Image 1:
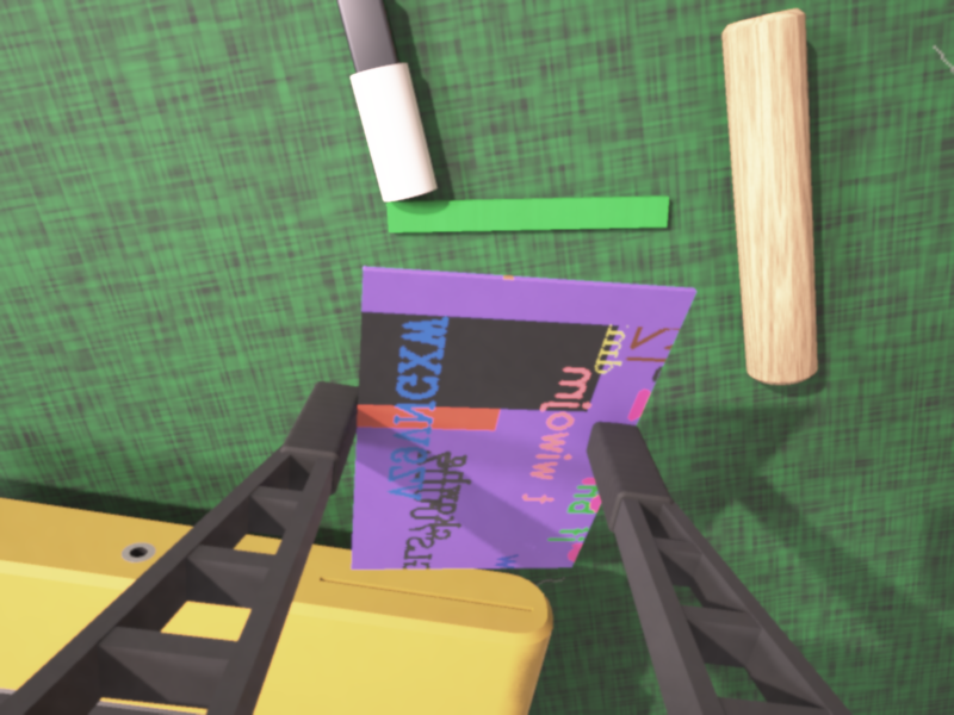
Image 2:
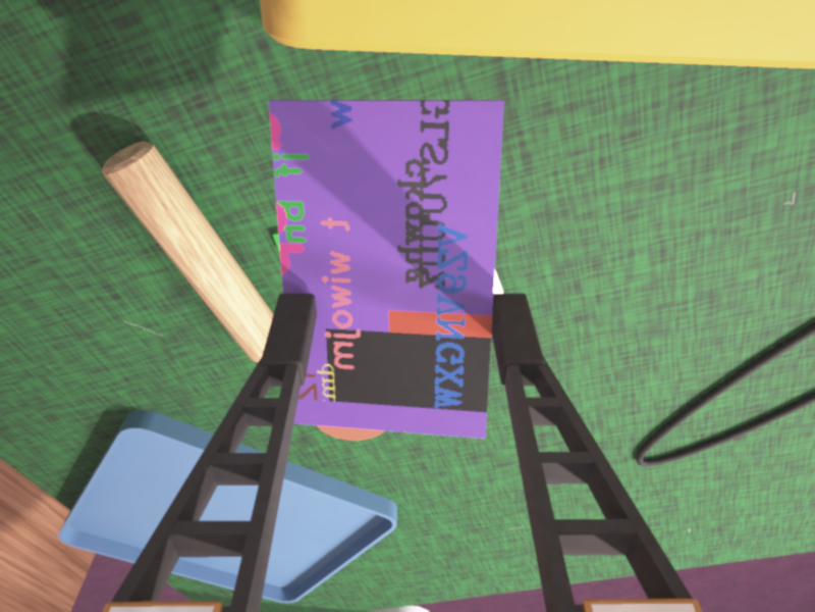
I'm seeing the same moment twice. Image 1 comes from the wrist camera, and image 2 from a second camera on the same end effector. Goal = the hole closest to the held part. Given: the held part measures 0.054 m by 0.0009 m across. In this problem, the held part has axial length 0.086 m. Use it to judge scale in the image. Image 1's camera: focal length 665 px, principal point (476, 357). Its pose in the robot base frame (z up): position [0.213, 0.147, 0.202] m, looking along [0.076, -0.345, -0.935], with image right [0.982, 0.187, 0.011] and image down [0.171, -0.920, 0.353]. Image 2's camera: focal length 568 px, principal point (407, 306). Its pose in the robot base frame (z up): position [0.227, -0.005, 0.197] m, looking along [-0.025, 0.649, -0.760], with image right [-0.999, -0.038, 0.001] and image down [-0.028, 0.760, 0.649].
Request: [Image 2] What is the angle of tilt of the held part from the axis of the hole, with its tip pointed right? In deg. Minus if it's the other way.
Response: -2
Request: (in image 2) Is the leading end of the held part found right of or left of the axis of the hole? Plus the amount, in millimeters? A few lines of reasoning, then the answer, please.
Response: Tip at (383, 99), hole at (417, 39)
Gap along the axis ≈ 12.2 mm
Pushed straight in, it lands at (384, 42)
Its miss has a component of 33.5 px left
Scale that way ≈ 4.66 px/mm
Offset = 33.5 / 4.66 = 7.2 mm
Final answer: left, 7.2 mm
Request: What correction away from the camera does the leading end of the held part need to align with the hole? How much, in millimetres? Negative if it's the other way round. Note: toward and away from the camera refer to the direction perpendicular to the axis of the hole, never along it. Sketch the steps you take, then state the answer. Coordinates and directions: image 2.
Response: Image 2: tip at (383, 99), hole at (417, 39)
Image 1: tip at (464, 567), hole at (427, 594)
Let g be the gap along the axis, d the offset away from image 2's camera, and s the offset to the right in image 2
s ≈ -7.2 mm
In image 2 it looks 12.7 mm out along the axis: 0.96 g - 0.26 d - 0.01 s = 12.7
In image 1 it looks 7.7 mm out along the axis: 0.76 g + 0.64 d - 0.05 s = 7.7
Solving: g = 12.3 mm, d = -3.1 mm
Final answer: 3.1
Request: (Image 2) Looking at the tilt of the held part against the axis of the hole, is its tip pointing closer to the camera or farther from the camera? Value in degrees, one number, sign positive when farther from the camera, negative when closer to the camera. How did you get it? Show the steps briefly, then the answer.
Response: Tip at (383, 99)
50 mm back along its center line: (385, 308)
If it were straight, that would be at (381, 275)
The difference has a component of 41.9 px closer to the camera
At about 2.34 px/mm, that's 41.9 / 2.34 = 17.9 mm
Its back end leans asin(17.9 / 50) = 21° that way, so its tip points farther from the camera
Final answer: 21
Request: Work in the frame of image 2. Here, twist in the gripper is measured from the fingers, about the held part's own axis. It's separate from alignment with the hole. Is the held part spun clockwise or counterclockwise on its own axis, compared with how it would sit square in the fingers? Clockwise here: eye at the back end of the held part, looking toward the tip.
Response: counterclockwise
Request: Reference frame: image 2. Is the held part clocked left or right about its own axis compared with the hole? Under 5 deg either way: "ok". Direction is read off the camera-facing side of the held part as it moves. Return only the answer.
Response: left
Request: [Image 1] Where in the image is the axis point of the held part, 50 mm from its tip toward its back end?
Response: (498, 430)
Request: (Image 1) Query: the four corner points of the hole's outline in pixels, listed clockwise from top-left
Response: (323, 577), (529, 607), (529, 611), (322, 581)
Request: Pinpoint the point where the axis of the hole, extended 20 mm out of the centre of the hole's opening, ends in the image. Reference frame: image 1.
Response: (441, 528)
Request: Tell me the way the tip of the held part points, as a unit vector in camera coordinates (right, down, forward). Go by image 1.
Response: [-0.15, 0.74, 0.66]
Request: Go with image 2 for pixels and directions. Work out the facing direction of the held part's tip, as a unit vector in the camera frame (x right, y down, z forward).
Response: [0.00, -0.94, -0.33]
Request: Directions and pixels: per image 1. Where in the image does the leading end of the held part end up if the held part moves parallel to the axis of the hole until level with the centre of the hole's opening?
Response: (455, 606)
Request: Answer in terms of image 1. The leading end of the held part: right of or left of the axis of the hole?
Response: right
